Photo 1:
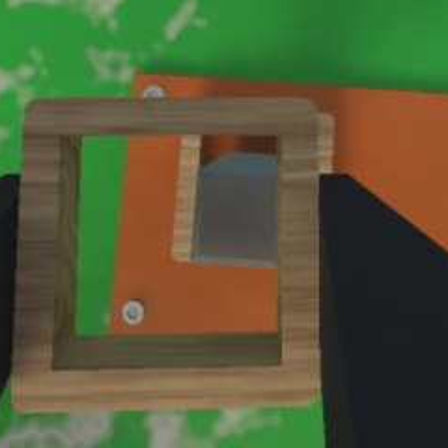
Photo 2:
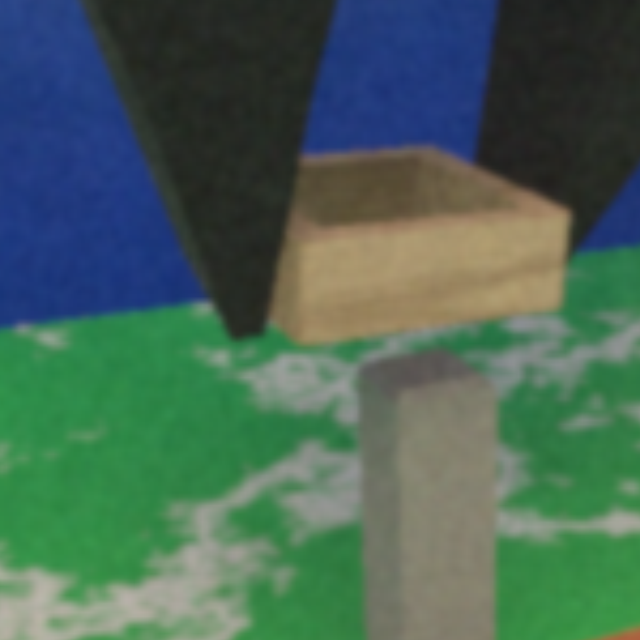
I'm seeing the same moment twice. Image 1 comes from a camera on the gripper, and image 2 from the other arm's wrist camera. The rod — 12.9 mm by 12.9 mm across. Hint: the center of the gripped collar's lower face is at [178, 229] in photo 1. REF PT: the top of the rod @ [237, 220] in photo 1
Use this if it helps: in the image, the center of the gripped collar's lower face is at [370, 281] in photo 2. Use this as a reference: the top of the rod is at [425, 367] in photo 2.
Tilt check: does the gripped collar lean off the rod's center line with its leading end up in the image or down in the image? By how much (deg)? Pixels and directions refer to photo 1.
2° up
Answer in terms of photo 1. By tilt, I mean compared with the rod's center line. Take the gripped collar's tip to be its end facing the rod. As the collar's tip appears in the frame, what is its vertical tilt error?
Tip tilted up
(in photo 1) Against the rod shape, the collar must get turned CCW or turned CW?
CW
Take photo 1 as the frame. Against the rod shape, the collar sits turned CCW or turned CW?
CCW
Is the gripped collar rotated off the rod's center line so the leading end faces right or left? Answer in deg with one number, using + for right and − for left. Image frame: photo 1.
-4
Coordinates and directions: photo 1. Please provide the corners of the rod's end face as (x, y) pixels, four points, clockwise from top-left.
[204, 180], [276, 185], [271, 261], [198, 255]
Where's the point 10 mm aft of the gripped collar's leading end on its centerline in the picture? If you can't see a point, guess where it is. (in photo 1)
[171, 247]
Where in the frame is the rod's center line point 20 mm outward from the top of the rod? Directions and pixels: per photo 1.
[225, 244]
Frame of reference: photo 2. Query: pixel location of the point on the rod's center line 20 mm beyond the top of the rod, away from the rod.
[420, 209]
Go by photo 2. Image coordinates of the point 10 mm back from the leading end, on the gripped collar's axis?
[374, 199]
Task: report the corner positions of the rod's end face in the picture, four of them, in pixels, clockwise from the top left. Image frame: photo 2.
[369, 360], [445, 346], [482, 374], [403, 389]
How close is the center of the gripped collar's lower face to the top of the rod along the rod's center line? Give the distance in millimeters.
12.2 mm
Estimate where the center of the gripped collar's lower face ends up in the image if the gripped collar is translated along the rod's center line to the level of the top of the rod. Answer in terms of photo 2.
[374, 377]
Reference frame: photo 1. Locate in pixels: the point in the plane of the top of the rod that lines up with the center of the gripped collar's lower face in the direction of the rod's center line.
[191, 216]
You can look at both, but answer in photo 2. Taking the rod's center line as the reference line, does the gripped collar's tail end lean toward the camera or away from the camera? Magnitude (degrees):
0°
